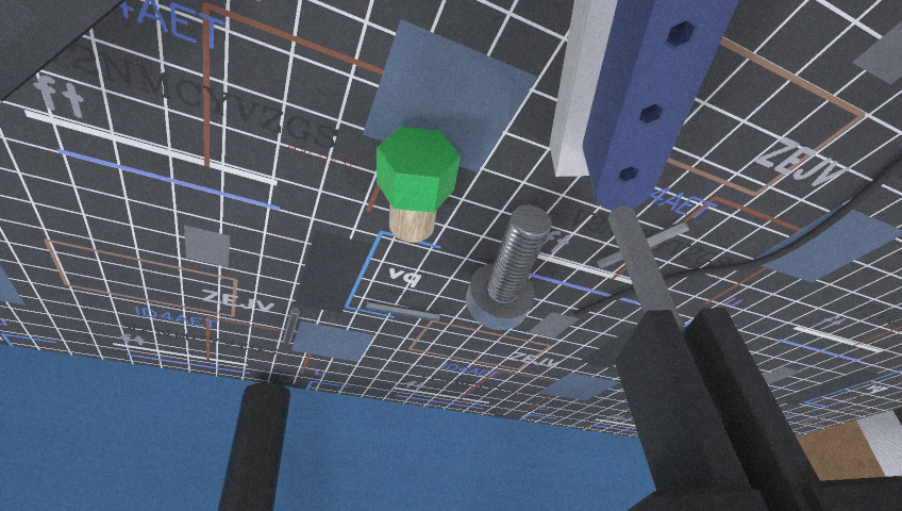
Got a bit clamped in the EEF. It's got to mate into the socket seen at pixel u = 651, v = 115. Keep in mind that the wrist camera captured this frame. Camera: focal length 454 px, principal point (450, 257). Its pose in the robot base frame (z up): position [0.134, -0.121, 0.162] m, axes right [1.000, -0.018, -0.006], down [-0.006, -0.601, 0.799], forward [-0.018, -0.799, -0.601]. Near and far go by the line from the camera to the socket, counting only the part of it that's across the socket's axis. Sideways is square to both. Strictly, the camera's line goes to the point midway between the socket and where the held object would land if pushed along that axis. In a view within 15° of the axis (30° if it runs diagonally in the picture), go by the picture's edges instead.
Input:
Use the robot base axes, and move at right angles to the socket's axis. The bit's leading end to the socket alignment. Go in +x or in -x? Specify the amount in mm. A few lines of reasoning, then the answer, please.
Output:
Move right ≈ 15.2 mm, along [0.86, 0.50, 0.00]
Move away from the camera ≈ 9.4 mm, along [0.50, -0.86, 0.00]
x: 15.2 × 0.86 + 9.4 × 0.5 = 17.8 mm
Answer: 17.8 mm +x
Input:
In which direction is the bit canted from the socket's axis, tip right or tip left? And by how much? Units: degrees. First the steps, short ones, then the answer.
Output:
Tip at (620, 213)
20 mm back along its center line: (647, 280)
If it were straight, that would be at (640, 281)
The difference has a component of 7.0 px right
At about 4.96 px/mm, that's 7.0 / 4.96 = 1.4 mm
Its rear end leans asin(1.4 / 20) = 4° that way, so its tip points left
Answer: 4 deg left
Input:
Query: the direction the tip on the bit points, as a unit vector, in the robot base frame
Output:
[-0.07, -0.01, -1.00]
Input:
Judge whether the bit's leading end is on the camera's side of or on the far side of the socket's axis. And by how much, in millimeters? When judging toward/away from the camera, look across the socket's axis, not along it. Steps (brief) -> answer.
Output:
Tip at (620, 213), socket at (651, 115)
Gap along the axis ≈ 39.1 mm
Pushed straight in, it lands at (590, 114)
Its miss has a component of 24.9 px towards the camera
Scale that way ≈ 2.63 px/mm
Offset = 24.9 / 2.63 = 9.5 mm
Answer: 9.5 mm to the camera's side
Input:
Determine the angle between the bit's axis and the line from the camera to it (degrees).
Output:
52
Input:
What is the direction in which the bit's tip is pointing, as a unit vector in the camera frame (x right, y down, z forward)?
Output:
[-0.07, -0.79, 0.61]
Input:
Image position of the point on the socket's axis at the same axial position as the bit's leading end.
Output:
(693, 213)
